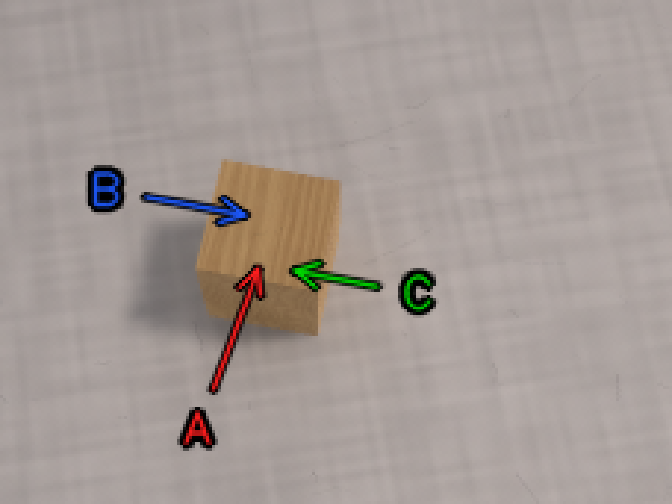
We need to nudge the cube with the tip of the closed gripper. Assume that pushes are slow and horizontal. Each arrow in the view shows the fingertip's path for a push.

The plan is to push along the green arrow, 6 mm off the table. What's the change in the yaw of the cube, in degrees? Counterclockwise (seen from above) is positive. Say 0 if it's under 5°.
0
